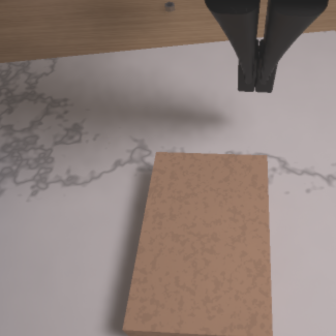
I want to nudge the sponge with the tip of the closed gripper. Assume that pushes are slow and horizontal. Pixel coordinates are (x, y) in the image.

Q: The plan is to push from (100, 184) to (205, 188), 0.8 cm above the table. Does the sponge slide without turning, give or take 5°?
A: No.
